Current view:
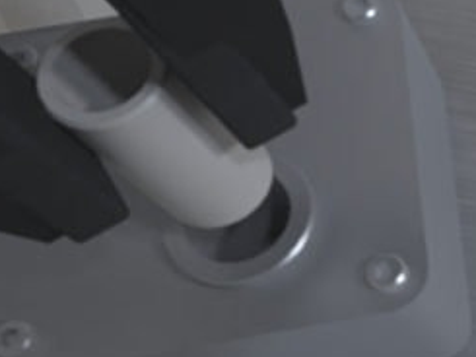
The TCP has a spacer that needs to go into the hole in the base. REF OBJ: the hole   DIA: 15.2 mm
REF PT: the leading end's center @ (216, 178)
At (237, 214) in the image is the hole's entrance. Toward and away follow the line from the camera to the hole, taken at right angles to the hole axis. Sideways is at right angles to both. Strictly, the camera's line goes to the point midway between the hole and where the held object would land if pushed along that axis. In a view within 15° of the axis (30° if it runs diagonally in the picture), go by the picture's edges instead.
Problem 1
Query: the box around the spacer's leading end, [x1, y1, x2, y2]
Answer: [161, 131, 272, 227]
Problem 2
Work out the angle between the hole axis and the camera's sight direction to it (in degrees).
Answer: 42
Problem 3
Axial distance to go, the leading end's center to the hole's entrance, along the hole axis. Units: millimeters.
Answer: 8.0 mm
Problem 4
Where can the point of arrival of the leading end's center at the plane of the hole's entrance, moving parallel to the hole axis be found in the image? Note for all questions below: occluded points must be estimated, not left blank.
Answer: (250, 210)
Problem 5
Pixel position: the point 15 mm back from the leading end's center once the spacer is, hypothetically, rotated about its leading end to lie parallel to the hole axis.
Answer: (140, 105)
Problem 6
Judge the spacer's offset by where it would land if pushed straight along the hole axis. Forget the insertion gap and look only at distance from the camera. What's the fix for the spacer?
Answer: Move it away from the camera.
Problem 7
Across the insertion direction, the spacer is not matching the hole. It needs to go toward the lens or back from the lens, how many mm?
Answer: Back from the lens, 0.9 mm.
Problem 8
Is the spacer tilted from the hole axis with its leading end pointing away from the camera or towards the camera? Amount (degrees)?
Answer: 0°
